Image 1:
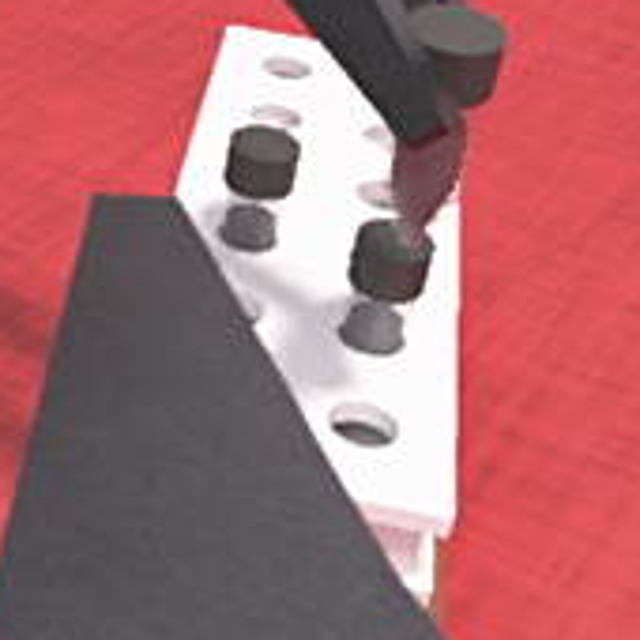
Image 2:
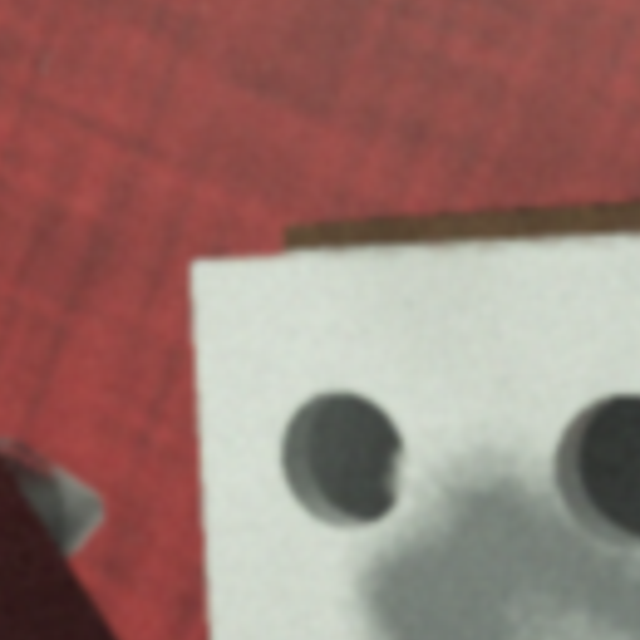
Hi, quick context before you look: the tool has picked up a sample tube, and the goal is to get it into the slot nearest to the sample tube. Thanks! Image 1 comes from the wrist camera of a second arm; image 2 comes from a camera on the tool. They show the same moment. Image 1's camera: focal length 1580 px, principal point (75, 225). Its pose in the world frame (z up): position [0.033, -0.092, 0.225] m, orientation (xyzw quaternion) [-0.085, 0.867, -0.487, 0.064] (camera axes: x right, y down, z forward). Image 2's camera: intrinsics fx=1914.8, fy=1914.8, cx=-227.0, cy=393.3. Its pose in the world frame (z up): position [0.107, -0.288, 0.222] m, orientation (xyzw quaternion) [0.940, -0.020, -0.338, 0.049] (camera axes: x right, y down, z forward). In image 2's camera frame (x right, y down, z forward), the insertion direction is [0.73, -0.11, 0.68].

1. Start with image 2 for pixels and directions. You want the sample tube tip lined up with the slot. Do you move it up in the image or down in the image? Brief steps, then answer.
Tip at (88, 509), slot at (342, 460)
Gap along the axis ≈ 38.7 mm
Pushed straight in, it lands at (344, 448)
Its miss has a component of 10.8 px up in the image
Scale that way ≈ 10.82 px/mm
Offset = 10.8 / 10.82 = 1.0 mm
Answer: Down
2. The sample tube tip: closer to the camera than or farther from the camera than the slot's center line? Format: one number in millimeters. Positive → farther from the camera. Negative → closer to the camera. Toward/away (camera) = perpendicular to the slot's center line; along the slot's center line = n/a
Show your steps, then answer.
Image 2: tip at (88, 509), slot at (342, 460)
Image 1: tip at (408, 240), slot at (363, 424)
Let g be the gap along the axis, d the offset away from image 2's camera, and s the offset downward in image 2
s ≈ -1.0 mm
In image 2 it looks 19.7 mm out along the axis: 0.52 g + 0.85 d = 19.7
In image 1 it looks 30.0 mm out along the axis: 0.79 g + 0.2 d + 0.58 s = 30.0
Solving: g = 38.9 mm, d = -0.6 mm
Answer: -0.6
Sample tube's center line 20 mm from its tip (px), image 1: (432, 136)
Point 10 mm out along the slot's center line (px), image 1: (375, 378)
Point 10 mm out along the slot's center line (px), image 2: (283, 474)
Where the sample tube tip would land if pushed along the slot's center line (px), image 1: (361, 427)
